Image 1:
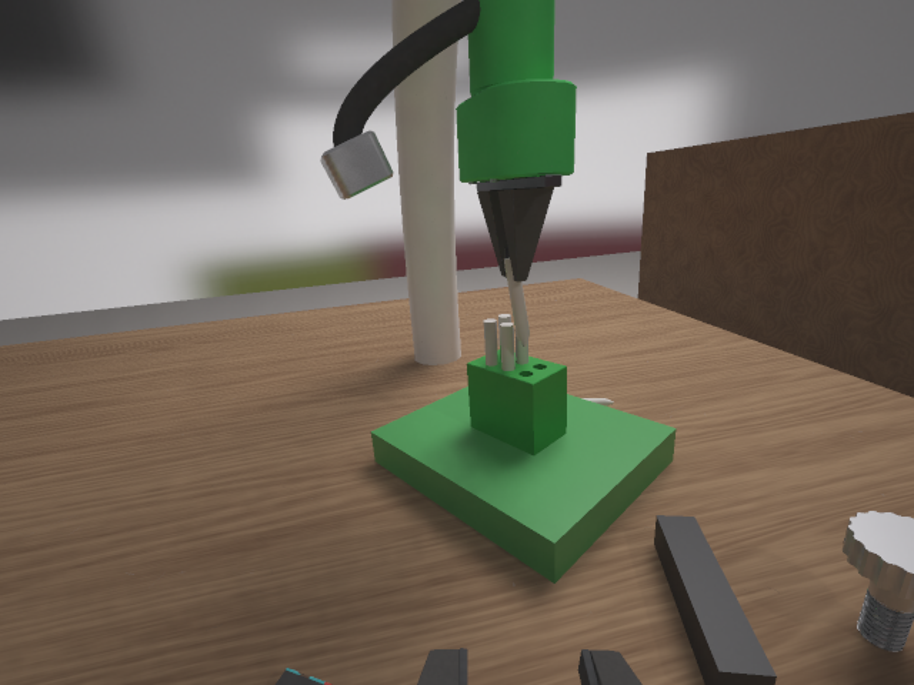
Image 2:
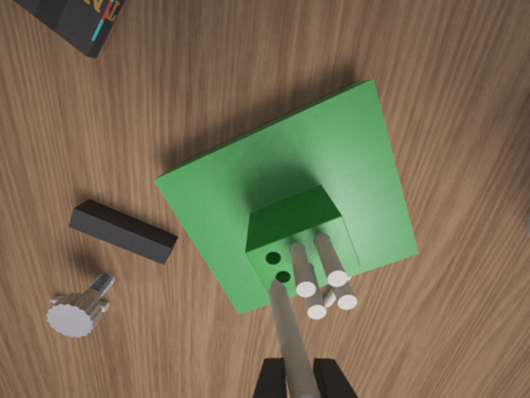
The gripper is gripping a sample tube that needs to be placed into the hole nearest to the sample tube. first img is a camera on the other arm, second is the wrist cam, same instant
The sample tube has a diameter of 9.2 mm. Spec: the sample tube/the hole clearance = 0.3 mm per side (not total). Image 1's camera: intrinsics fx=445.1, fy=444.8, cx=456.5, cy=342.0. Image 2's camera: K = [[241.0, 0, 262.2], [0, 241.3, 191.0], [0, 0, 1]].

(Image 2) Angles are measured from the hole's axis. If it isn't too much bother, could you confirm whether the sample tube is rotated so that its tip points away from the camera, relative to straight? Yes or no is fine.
Yes
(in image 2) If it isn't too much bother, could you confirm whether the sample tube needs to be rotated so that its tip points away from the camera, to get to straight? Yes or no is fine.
No
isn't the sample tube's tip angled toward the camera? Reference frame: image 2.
no
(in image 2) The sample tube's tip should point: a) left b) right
b
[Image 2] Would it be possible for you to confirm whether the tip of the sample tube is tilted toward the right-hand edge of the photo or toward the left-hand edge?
It is tilted toward the left-hand edge.
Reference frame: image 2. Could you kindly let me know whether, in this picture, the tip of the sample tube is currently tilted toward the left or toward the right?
The tip is tilted toward the left.
